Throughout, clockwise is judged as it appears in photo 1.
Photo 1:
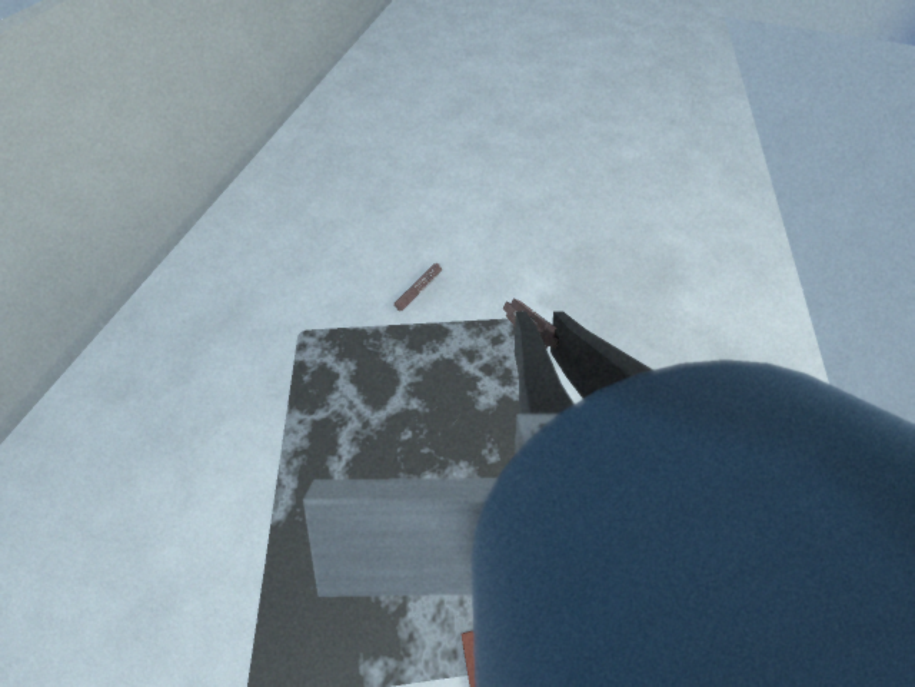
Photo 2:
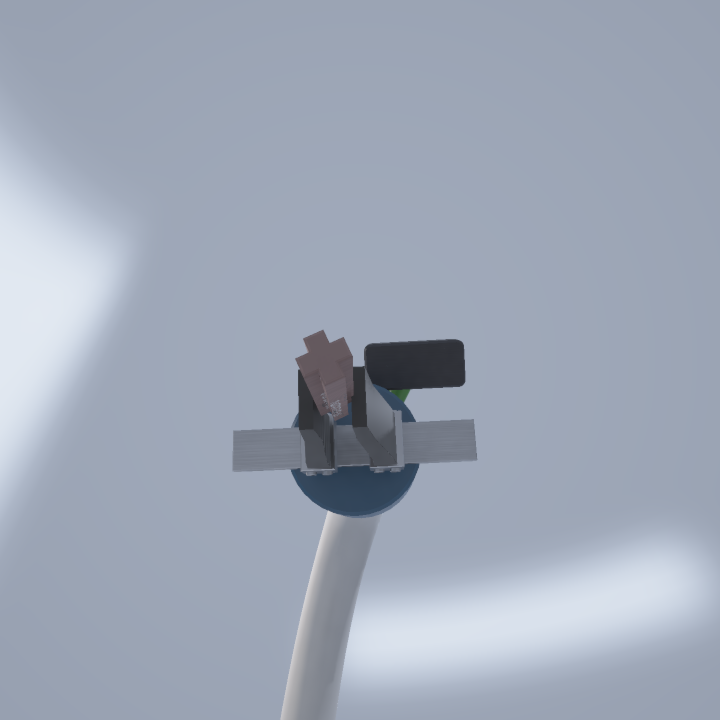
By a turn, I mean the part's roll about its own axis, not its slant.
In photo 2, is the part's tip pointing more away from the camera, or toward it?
Toward

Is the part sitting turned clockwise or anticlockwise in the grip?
Clockwise
